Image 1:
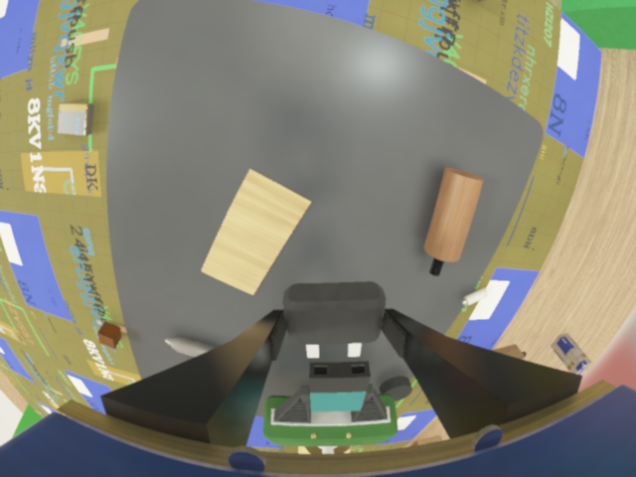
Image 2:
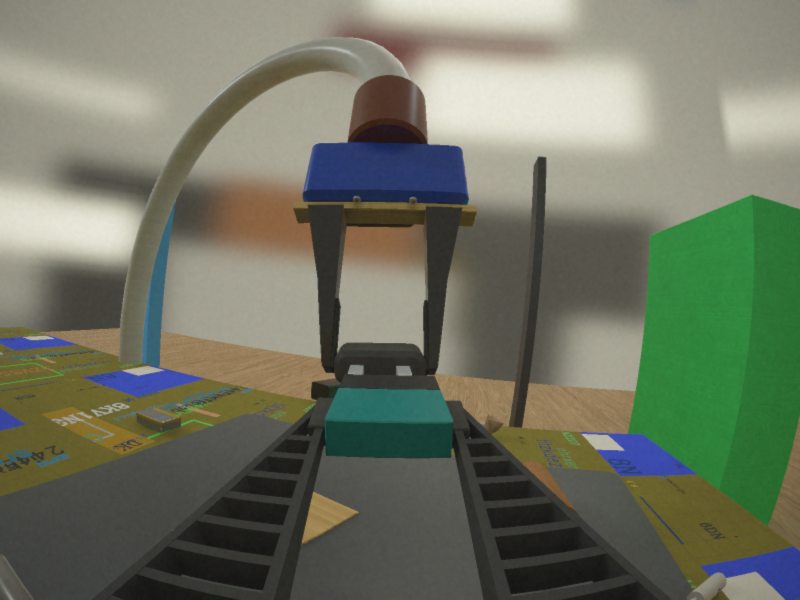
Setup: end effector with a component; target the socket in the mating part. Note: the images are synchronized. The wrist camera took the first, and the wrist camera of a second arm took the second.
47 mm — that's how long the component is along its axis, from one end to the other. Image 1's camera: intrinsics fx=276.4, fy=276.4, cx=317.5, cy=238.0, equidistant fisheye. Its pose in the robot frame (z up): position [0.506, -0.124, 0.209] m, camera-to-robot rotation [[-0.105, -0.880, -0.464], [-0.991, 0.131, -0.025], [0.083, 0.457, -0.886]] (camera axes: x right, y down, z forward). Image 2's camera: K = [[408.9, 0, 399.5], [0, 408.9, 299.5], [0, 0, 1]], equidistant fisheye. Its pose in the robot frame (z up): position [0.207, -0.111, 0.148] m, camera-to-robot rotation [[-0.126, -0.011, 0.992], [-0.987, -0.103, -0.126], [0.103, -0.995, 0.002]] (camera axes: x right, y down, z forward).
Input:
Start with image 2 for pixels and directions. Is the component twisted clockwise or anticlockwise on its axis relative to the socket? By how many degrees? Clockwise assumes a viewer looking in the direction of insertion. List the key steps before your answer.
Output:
Across its tip, its midline runs from [347, 378] to [412, 379]
Matched to the socket, that would run from [347, 378] to [412, 379]
So it's rolled about 0°
Final answer: 0°
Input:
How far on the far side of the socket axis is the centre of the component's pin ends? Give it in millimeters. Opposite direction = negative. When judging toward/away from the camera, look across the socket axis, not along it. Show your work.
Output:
Image 2: tip at [379, 378], socket at [389, 388]
Image 1: tip at [333, 355], socket at [339, 369]
Let g be the gap along the axis, d the offset away from image 2's camera, and s the offset to the right in image 2
s ≈ -4.3 mm
In image 2 it looks 4.3 mm out along the axis: 0.28 g - 0.96 d - 0.04 s = 4.3
In image 1 it looks 7.9 mm out along the axis: 0.53 g + 0.83 d + 0.16 s = 7.9
Solving: g = 15.7 mm, d = 0.3 mm
Final answer: 0.3
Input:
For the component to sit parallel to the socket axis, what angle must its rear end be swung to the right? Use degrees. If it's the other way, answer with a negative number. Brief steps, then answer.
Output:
Tip at [379, 378]
30 mm back along its center line: [379, 364]
If it were straight, that would be at [381, 363]
The difference has a component of 1.7 px to the left
At about 1.96 px/mm, that's 1.7 / 1.96 = 0.9 mm
Its rear end leans asin(0.9 / 30) = 2° that way, so its tip points to the right
Final answer: 2
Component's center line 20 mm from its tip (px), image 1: [333, 332]
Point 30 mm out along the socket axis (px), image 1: [343, 339]
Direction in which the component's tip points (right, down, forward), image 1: [0.03, 0.86, 0.51]
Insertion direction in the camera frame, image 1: [0.00, 0.86, 0.52]
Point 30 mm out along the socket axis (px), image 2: [389, 371]
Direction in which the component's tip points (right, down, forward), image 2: [0.05, 0.06, -1.00]
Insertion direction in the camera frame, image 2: [0.02, 0.07, -1.00]
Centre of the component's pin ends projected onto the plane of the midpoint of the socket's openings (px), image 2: [378, 388]
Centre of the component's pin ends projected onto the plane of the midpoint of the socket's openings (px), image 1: [332, 369]
